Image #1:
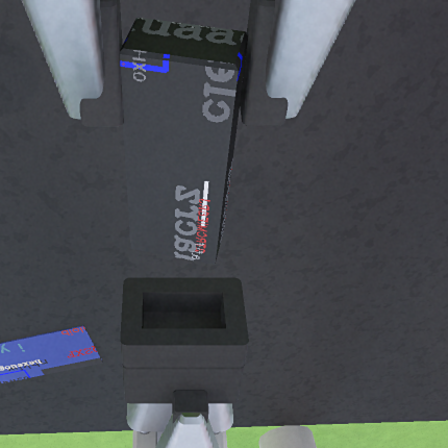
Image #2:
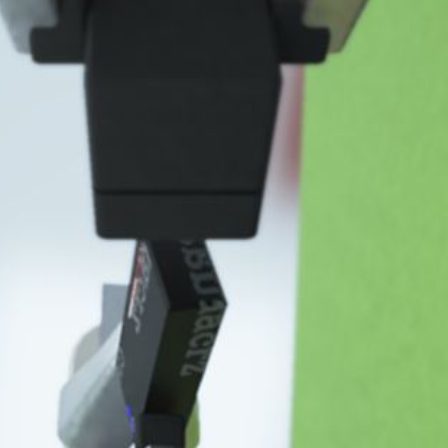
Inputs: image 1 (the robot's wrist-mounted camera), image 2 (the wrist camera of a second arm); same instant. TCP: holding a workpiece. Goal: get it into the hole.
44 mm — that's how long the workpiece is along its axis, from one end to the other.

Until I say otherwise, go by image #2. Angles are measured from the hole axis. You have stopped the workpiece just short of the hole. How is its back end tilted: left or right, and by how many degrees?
Left, 7°
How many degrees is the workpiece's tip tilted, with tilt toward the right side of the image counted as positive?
7°
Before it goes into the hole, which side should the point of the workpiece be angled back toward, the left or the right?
It should be angled back toward the left.
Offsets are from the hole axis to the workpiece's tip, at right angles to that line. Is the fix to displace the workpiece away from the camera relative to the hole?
Yes
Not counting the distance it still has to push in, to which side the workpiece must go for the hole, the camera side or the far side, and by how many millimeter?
To the far side, 2 mm.
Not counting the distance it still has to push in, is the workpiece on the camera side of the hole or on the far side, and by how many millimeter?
On the camera side, 2 mm.
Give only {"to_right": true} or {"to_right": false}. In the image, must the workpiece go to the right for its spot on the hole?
{"to_right": false}
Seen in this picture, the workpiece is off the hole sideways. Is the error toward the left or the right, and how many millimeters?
Toward the right, 2 mm
